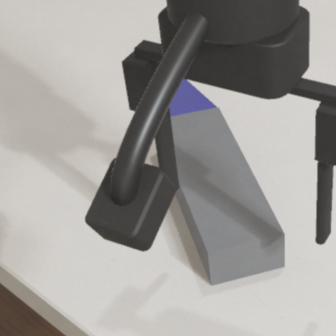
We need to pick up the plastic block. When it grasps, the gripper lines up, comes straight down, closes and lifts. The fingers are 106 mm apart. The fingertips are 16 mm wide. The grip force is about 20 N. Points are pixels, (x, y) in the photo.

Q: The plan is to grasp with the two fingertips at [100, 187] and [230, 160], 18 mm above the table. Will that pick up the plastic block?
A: No
